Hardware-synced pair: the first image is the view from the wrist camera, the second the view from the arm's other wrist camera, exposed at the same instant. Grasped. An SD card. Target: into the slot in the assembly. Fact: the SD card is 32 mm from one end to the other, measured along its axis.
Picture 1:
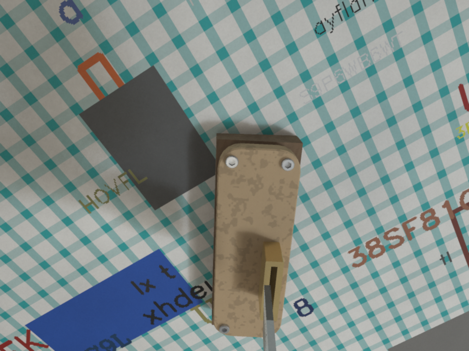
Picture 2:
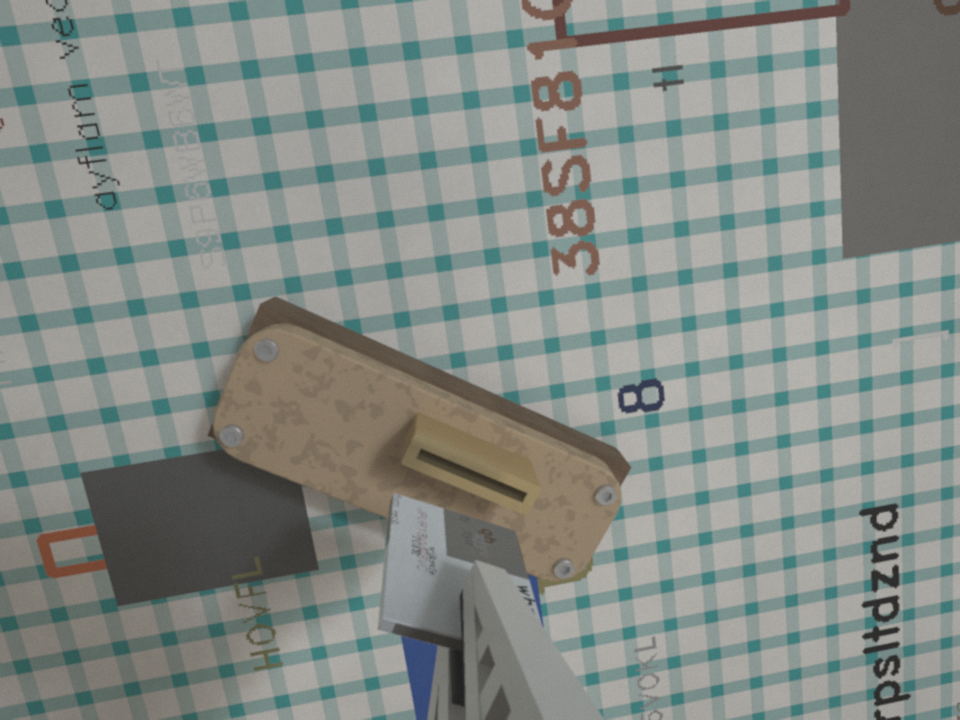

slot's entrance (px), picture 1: (271, 292)
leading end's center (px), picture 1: (266, 311)
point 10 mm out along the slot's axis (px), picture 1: (274, 311)
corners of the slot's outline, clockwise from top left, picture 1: (271, 266), (277, 266), (271, 316), (266, 316)
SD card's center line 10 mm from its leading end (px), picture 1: (268, 336)
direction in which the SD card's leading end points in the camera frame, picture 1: [0.04, -0.39, 0.92]
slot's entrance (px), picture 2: (472, 476)
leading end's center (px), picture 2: (453, 516)
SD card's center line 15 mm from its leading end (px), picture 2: (458, 567)
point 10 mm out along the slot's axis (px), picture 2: (475, 499)
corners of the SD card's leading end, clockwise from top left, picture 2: (393, 492), (515, 530), (510, 539), (389, 502)
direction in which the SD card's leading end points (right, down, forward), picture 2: [-0.10, -0.29, 0.95]
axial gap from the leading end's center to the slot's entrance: 13.2 mm
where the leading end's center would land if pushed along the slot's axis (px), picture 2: (452, 484)
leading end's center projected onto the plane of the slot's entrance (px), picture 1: (263, 285)

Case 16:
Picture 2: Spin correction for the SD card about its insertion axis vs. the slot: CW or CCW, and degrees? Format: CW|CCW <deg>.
CW 4

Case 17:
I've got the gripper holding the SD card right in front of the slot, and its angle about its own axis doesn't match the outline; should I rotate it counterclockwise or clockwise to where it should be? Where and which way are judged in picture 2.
Rotate it 4° clockwise.

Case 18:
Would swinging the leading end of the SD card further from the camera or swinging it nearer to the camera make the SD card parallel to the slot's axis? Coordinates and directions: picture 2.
further

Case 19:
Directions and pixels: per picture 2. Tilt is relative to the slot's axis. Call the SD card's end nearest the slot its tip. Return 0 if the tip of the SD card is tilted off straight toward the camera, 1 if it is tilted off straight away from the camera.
0

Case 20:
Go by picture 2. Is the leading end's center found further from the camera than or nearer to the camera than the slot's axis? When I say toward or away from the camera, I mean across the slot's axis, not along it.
further

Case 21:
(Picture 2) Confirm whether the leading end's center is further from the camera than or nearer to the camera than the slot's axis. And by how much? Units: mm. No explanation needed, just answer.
1.4 mm further

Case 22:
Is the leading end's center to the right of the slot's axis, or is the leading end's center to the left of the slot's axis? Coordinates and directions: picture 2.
left

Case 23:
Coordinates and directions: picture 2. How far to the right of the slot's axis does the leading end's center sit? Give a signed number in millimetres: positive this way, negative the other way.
-4.3

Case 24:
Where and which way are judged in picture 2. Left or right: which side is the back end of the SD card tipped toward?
Right

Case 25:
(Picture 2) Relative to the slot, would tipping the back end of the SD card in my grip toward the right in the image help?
No
